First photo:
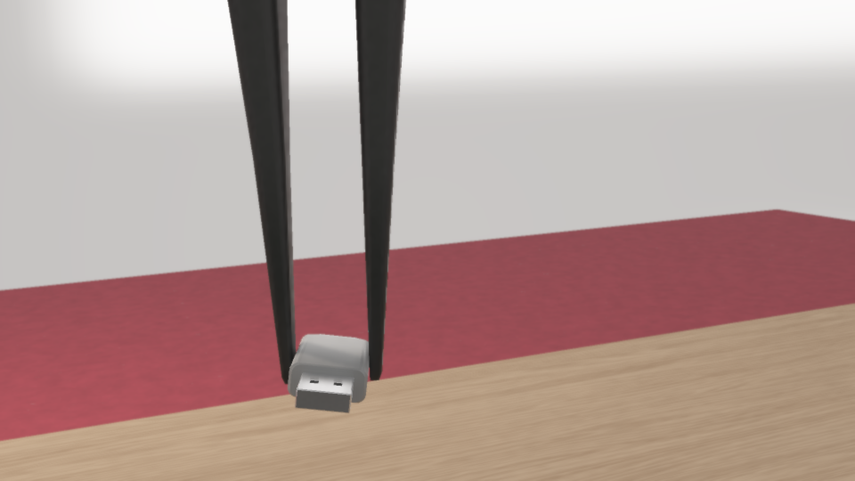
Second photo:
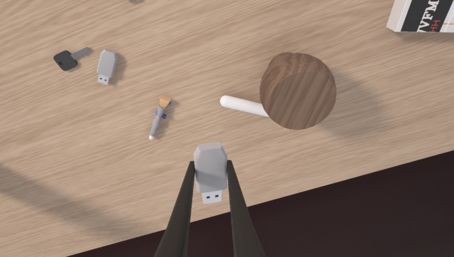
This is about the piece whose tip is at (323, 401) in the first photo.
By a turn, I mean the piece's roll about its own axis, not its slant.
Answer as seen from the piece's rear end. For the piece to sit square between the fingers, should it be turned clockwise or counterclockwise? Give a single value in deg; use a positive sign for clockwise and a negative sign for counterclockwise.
9
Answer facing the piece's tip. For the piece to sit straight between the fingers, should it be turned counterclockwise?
yes
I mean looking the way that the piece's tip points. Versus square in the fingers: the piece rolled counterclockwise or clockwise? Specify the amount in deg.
counterclockwise, 9°
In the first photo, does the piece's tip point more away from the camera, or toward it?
toward
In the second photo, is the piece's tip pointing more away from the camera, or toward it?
away
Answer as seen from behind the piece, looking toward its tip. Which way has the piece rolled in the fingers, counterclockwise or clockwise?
counterclockwise
